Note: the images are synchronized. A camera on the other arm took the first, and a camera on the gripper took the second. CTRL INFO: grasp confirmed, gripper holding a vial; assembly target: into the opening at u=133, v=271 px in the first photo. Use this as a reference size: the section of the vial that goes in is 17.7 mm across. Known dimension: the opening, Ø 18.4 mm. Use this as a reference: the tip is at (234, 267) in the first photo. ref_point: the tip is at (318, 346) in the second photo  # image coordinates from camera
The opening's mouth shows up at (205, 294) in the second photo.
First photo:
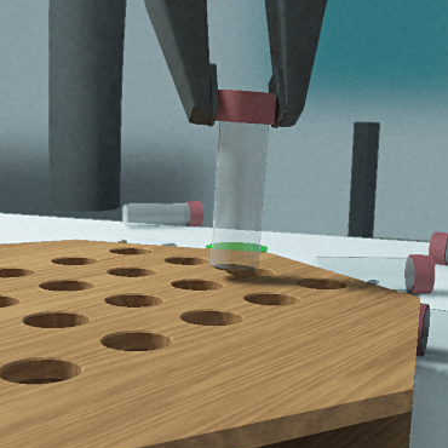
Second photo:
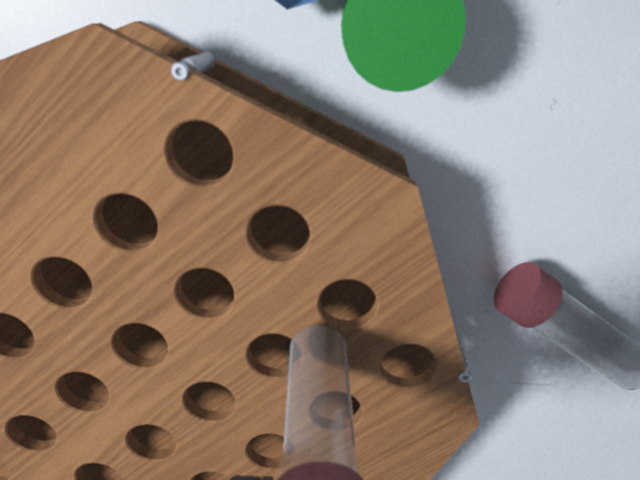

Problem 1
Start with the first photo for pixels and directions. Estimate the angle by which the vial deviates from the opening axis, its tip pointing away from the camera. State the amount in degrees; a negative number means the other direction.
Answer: -1
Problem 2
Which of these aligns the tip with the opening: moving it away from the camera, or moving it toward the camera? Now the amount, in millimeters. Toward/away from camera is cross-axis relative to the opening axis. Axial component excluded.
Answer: Away, 10.6 mm
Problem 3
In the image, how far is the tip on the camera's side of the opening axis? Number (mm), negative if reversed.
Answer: 10.6
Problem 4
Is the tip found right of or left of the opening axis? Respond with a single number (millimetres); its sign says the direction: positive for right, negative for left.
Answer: 37.6
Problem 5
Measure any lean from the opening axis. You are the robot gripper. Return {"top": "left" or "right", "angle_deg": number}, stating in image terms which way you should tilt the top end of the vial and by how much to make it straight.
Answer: {"top": "left", "angle_deg": 2}
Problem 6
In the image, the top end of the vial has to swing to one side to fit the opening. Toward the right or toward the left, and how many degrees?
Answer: Toward the left, 2°
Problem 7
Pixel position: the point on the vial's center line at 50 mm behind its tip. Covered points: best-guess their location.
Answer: (243, 129)
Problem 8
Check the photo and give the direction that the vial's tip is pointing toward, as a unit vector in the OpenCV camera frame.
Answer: [-0.07, 0.98, 0.18]
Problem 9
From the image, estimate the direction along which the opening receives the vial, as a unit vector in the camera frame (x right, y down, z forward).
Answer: [-0.03, 0.98, 0.19]
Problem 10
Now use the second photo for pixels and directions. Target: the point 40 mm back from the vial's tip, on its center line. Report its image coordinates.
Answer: (319, 449)
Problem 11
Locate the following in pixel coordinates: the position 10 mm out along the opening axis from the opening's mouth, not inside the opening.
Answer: (196, 312)
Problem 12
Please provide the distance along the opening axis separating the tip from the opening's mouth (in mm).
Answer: 4.1 mm
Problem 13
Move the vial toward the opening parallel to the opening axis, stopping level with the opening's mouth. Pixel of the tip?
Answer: (318, 338)
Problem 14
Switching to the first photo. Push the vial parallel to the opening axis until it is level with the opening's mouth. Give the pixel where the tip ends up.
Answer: (234, 278)
